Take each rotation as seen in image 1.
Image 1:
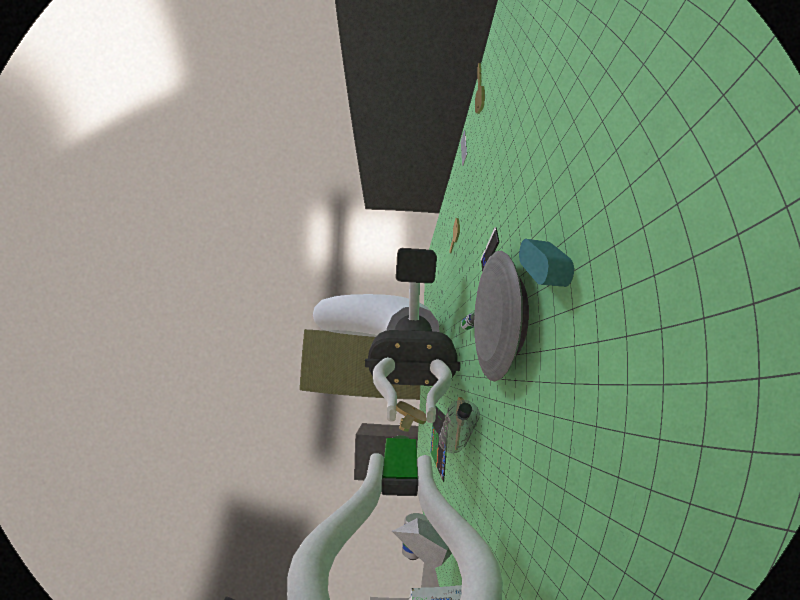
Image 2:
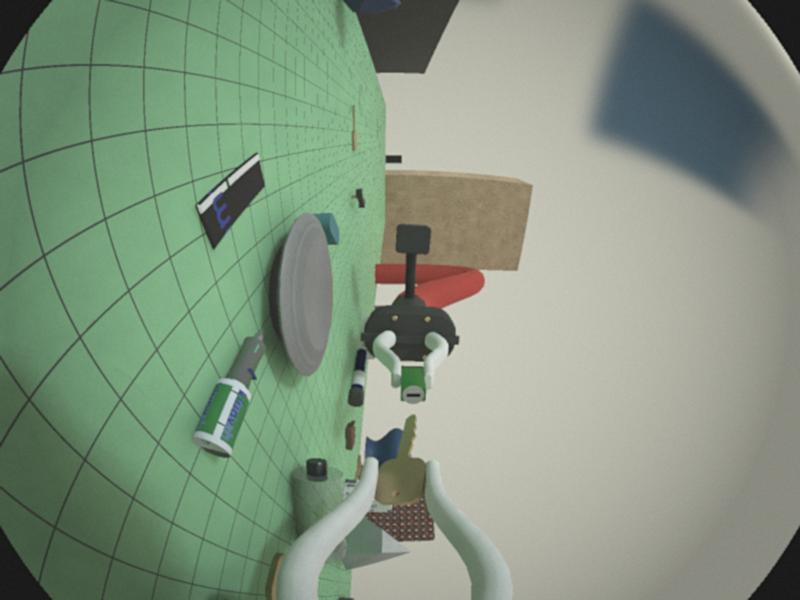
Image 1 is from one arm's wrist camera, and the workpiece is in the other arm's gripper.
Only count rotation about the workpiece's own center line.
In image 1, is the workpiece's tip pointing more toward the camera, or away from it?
toward

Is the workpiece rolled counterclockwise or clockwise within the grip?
clockwise

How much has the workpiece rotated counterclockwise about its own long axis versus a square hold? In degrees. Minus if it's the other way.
-26
